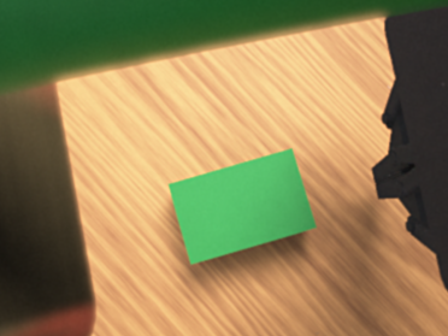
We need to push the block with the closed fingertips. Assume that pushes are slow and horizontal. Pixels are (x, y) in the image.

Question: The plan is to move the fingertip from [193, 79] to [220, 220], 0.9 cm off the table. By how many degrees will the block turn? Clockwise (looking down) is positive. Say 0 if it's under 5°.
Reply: -35
